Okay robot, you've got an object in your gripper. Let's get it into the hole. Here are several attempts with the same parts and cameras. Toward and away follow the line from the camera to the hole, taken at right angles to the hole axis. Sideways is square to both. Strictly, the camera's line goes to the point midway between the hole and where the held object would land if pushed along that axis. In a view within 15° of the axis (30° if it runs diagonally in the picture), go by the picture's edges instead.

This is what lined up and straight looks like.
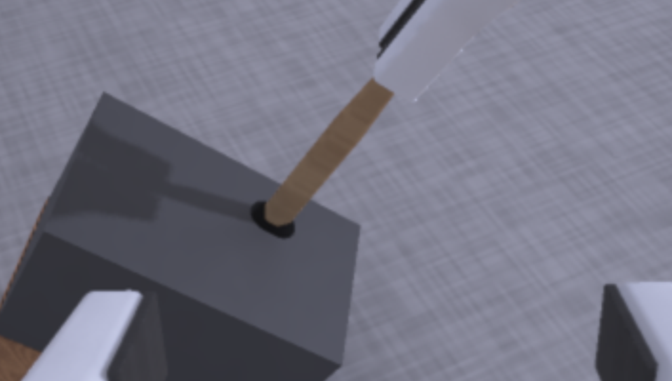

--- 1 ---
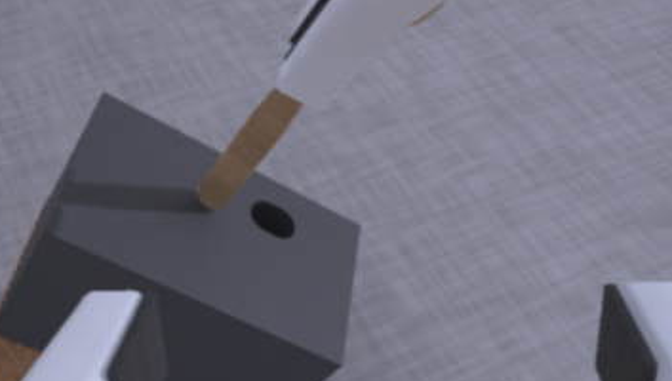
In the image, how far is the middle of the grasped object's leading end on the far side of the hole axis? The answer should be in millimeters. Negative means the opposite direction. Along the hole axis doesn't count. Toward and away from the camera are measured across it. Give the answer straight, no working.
-12.2

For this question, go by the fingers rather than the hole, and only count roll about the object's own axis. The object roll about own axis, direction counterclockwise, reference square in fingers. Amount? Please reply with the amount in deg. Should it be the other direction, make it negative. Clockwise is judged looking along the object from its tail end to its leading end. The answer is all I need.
-15
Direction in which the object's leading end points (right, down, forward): [-0.48, 0.35, 0.80]

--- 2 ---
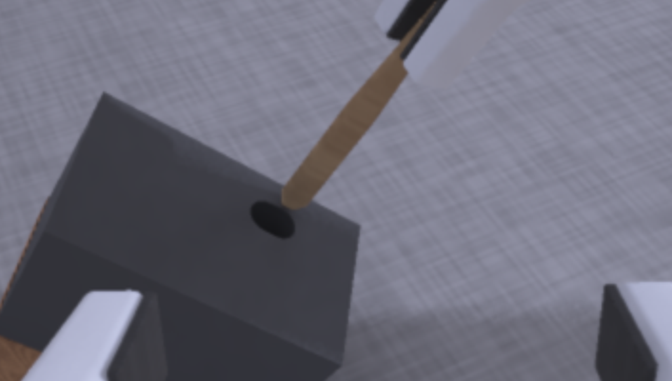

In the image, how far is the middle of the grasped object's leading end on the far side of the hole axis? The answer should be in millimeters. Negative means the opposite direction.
10.8

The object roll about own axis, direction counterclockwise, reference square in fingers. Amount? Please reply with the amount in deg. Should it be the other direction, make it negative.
-29
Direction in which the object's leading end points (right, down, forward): [-0.51, 0.49, 0.71]

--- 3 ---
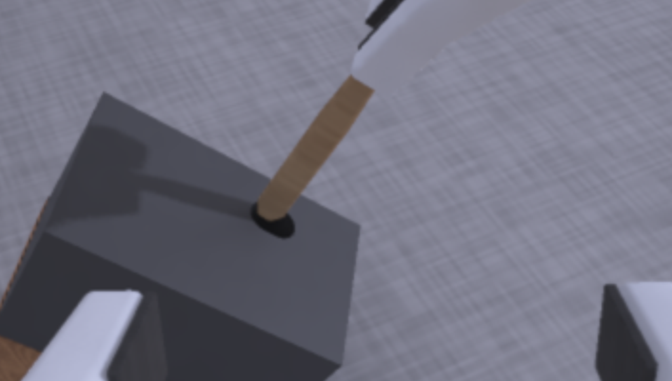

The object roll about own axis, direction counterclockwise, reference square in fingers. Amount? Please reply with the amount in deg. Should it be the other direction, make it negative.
-6
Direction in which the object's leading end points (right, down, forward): [-0.49, 0.49, 0.72]

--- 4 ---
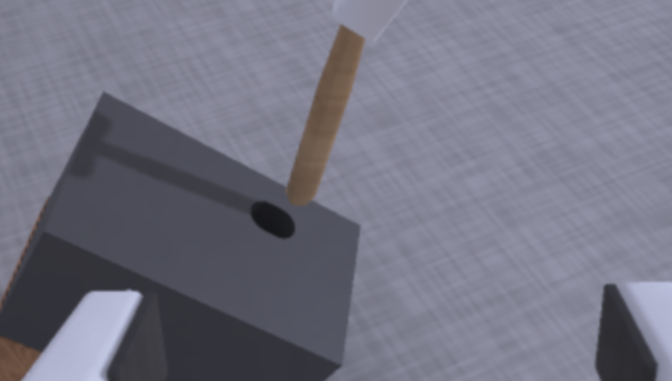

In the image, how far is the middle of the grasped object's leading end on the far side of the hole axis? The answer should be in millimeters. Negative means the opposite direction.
4.0
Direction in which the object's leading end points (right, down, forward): [-0.27, 0.60, 0.75]

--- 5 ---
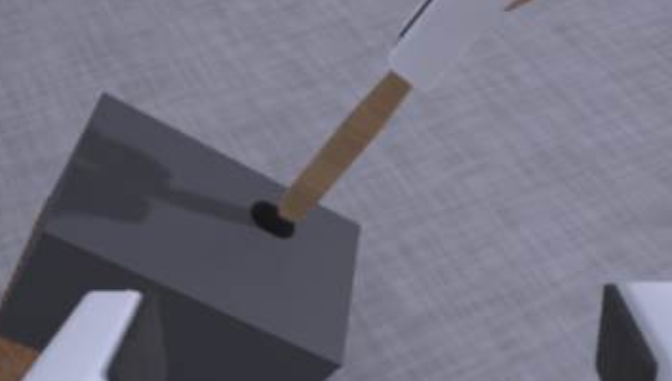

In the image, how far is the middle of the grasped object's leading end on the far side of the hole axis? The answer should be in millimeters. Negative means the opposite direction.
-0.4

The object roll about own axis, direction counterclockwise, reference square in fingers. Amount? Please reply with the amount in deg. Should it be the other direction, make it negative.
11
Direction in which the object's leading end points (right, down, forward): [-0.53, 0.48, 0.70]

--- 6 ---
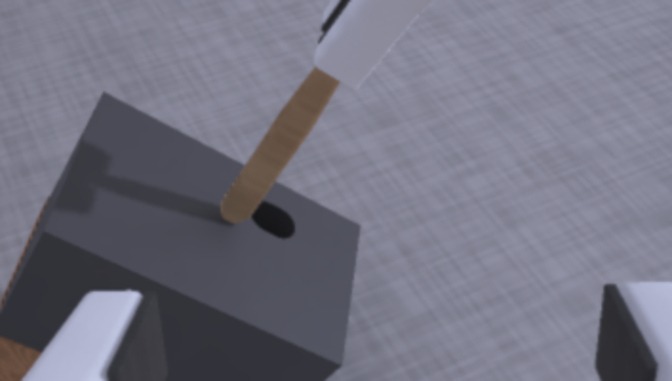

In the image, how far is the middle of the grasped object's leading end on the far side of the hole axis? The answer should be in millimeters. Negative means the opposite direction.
-11.6

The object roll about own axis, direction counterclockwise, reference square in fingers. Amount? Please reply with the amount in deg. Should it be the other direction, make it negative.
0
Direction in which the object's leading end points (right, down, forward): [-0.50, 0.50, 0.71]

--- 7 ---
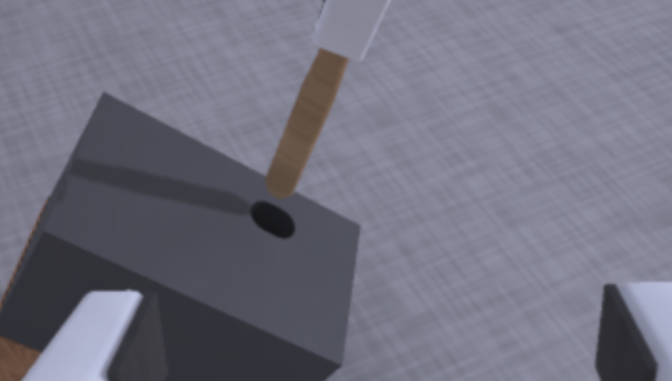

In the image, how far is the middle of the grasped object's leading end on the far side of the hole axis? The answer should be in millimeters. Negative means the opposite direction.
0.0
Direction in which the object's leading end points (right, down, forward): [-0.32, 0.47, 0.83]
